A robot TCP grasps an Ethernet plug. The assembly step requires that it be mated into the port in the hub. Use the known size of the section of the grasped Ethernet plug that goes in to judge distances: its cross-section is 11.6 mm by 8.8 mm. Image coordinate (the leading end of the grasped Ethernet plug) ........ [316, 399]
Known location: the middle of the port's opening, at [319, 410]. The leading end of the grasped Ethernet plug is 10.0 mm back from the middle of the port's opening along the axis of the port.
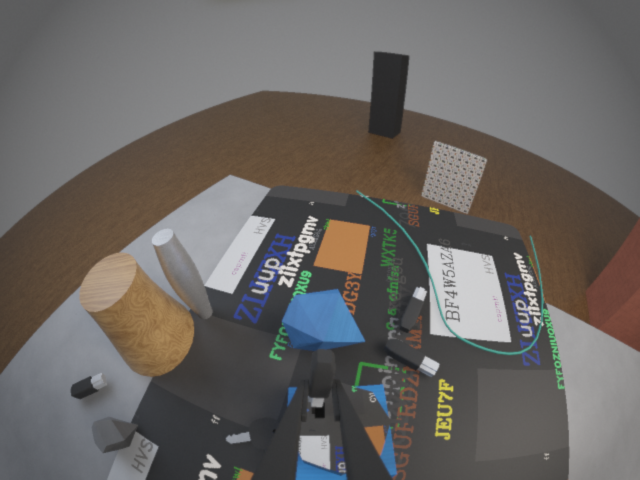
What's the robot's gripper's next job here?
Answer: Swing the Ethernet plug's back end 5 deg to the left and 3 deg toward the viewer, pivoting on its tip. Move the Ethernet plug 1.7 mm to the right and 4.5 mm toward the viewer. Then slide it straight in.
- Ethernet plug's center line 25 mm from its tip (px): [320, 380]
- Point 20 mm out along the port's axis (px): [319, 399]
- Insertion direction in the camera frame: [0.01, 0.83, 0.55]
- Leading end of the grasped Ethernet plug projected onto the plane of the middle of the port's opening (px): [317, 404]
